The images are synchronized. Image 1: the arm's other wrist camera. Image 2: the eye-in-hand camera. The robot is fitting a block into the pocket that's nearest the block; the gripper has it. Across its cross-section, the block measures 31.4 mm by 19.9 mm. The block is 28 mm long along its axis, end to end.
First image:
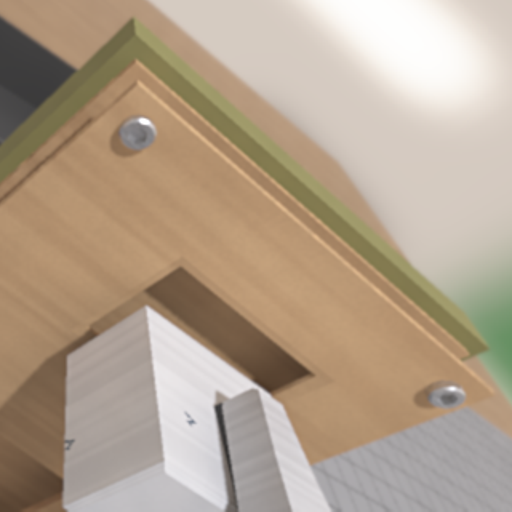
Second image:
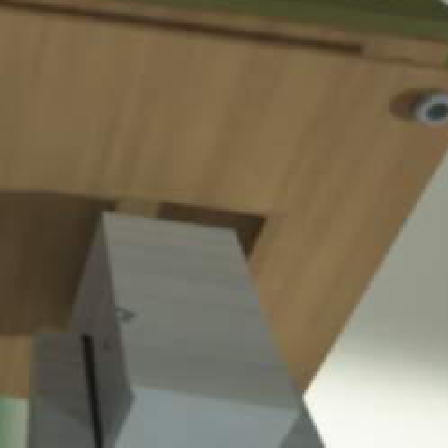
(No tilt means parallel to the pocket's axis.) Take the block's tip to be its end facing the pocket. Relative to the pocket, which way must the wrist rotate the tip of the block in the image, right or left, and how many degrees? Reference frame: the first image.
Right, 2 degrees

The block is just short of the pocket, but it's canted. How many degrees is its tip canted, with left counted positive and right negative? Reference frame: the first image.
+2°

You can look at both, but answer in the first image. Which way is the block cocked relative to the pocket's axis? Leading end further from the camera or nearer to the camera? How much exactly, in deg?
nearer, 2 degrees

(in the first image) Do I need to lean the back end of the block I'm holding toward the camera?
Yes.

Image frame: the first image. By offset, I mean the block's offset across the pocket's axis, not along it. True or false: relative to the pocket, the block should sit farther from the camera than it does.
False

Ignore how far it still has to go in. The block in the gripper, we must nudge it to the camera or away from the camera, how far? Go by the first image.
To the camera, 1.0 mm.
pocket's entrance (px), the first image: [198, 354]
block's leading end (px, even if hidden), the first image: [166, 371]
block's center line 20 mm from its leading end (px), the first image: [182, 481]
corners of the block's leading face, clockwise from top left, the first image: [73, 352], [145, 306], [262, 390], [185, 427]
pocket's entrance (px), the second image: [166, 285]
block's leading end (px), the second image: [141, 282]
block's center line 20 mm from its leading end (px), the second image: [166, 406]
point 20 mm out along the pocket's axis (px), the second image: [196, 400]
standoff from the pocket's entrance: 2.9 mm
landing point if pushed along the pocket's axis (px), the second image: [138, 268]
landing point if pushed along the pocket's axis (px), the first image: [165, 358]
